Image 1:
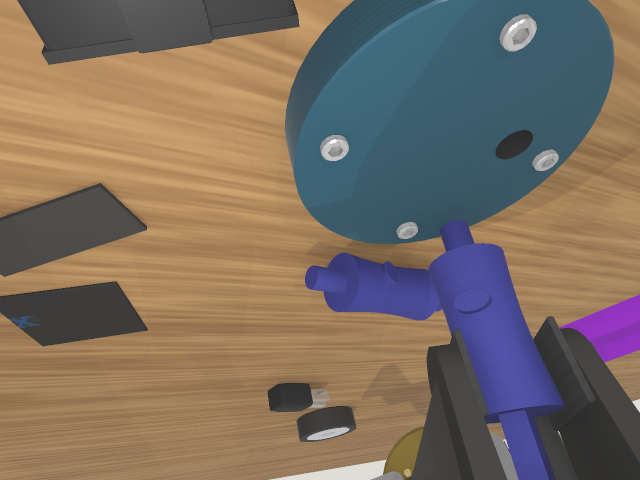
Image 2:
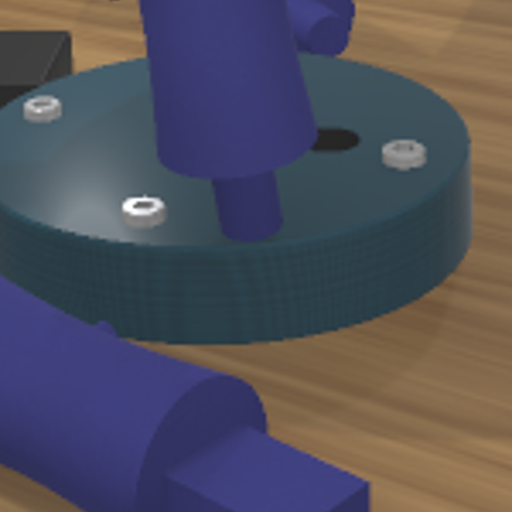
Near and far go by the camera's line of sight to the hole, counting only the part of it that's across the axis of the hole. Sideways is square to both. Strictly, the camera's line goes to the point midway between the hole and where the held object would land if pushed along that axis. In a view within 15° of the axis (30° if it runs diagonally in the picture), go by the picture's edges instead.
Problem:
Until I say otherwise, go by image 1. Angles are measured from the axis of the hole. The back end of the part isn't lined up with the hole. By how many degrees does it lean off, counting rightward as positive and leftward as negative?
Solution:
-6°
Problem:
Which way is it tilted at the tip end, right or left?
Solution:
right
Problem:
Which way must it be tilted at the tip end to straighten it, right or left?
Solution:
left
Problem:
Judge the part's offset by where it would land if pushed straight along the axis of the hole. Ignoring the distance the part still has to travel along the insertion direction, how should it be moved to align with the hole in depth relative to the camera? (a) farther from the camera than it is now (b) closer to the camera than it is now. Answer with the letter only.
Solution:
b
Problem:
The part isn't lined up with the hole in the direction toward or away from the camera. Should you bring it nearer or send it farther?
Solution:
Nearer
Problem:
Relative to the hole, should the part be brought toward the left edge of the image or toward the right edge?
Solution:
It should be brought toward the right edge.
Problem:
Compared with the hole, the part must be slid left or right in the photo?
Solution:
Right
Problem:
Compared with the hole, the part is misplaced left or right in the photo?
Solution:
Left
